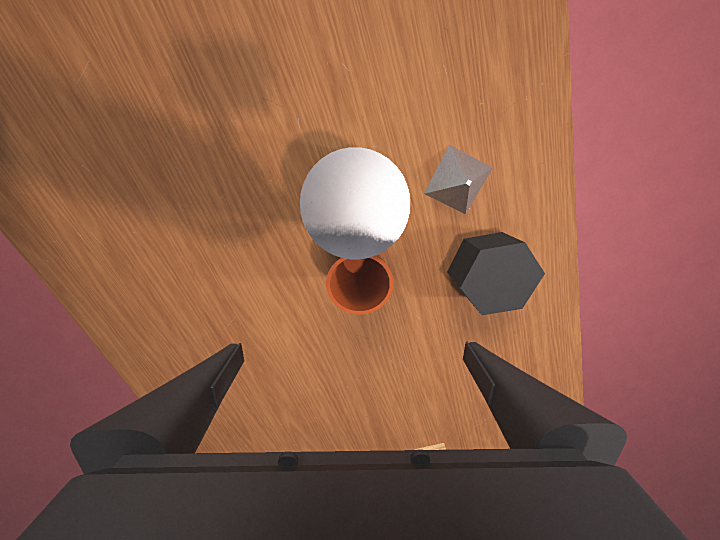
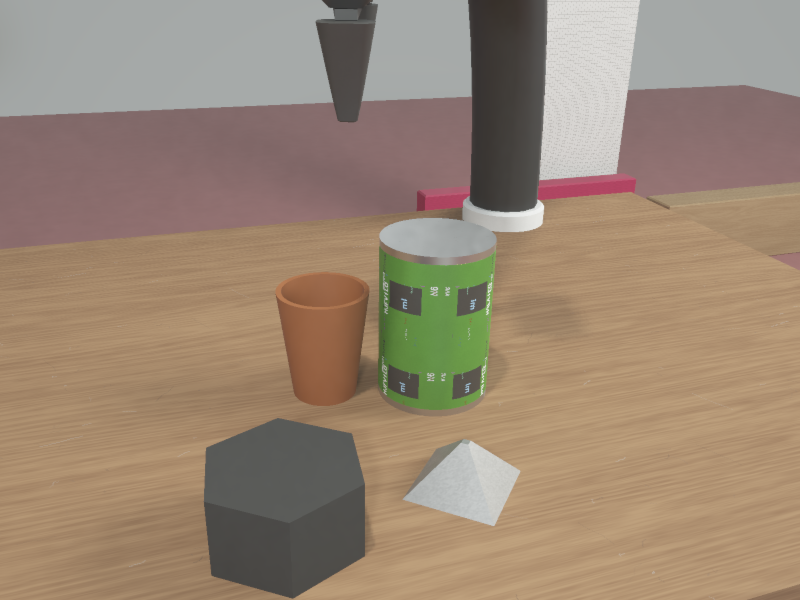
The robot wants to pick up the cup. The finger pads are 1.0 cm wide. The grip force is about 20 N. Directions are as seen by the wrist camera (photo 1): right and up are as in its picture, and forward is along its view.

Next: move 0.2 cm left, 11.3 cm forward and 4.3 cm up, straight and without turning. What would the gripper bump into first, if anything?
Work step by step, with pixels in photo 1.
Path of the gripper's tip: (354, 351) to (354, 263)
Height above the table: 19.2 cm to 7.1 cm
Nothing is in the way.
Answer: Nothing

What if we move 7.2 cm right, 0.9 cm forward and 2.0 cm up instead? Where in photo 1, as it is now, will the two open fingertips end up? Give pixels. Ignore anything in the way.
(397, 305) and (601, 304)

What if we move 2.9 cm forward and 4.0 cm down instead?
(265, 407) and (444, 405)

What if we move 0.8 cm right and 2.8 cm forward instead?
(279, 336) and (459, 335)
